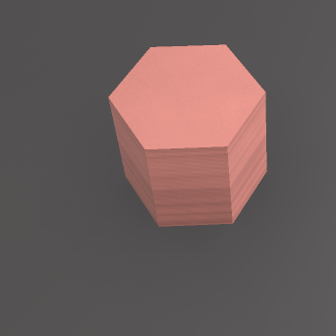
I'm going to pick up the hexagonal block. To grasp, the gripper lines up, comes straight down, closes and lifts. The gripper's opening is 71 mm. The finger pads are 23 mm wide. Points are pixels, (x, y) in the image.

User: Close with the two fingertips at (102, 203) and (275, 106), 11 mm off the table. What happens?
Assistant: It's held firmly, and lifts cleanly.
